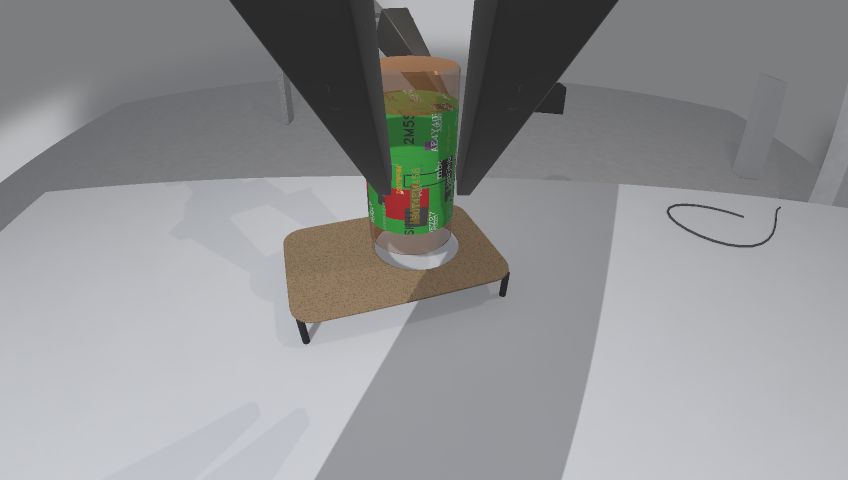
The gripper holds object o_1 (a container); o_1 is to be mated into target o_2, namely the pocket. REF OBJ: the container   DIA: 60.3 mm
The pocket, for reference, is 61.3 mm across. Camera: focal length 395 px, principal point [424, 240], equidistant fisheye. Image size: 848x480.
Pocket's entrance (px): [416, 242]
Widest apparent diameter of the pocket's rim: 84 px
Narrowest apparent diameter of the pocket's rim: 49 px
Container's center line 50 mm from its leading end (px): [410, 170]
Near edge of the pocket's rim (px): [417, 269]
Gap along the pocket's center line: 3.5 mm
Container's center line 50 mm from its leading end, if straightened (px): [409, 170]
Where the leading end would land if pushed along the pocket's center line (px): [410, 235]
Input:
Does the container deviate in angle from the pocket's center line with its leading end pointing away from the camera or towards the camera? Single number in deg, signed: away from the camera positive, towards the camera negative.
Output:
1
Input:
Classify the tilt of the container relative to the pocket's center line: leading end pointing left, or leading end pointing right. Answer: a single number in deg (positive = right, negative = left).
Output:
0
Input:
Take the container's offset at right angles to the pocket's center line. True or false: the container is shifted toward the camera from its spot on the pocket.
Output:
False
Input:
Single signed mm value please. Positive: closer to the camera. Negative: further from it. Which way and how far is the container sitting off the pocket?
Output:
-8.6
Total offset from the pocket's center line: 9.6 mm
